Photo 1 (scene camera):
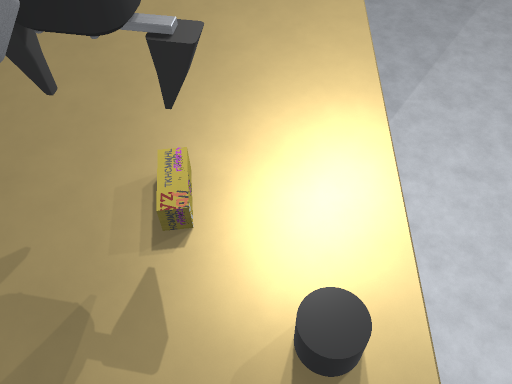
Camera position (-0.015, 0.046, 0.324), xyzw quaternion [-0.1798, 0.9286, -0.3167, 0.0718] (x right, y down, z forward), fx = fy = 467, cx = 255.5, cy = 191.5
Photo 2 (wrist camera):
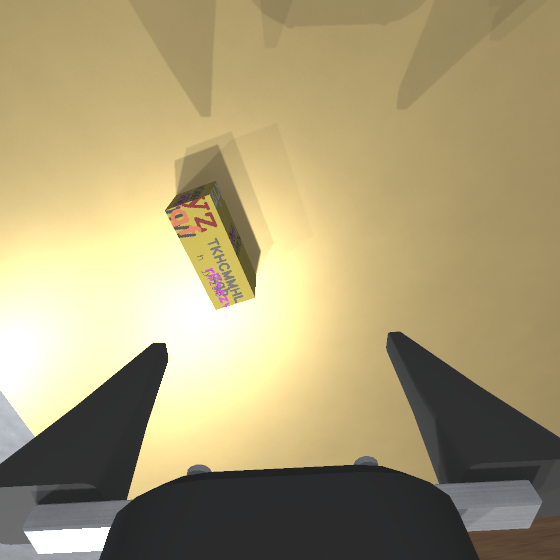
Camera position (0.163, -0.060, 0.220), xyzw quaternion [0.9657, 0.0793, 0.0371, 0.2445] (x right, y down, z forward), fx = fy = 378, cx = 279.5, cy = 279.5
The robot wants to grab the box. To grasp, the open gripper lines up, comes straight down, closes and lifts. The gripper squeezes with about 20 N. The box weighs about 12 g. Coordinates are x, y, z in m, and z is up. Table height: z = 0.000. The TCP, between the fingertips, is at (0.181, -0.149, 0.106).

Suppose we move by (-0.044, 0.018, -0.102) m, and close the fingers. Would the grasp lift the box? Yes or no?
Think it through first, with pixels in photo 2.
Open fingertips: (132, 205) and (276, 199)
Their height above the table: 0.004 m
Way in: clear.
The fingers overlap it by 0.025 m from their tips.
Width at the pads: 0.028 m
Once gripped, the pads press on it about 5° from head-on.
Weight: about 12 g
Center of mass: (215, 246), 0.026 m horizontally from the middle of where it's gripped
The pads can hold that.
Answer: Yes
